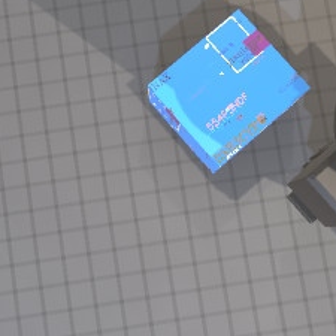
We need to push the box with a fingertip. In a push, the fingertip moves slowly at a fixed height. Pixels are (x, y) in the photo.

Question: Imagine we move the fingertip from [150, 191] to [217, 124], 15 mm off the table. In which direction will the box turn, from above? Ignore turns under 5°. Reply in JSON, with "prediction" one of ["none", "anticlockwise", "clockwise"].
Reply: {"prediction": "anticlockwise"}
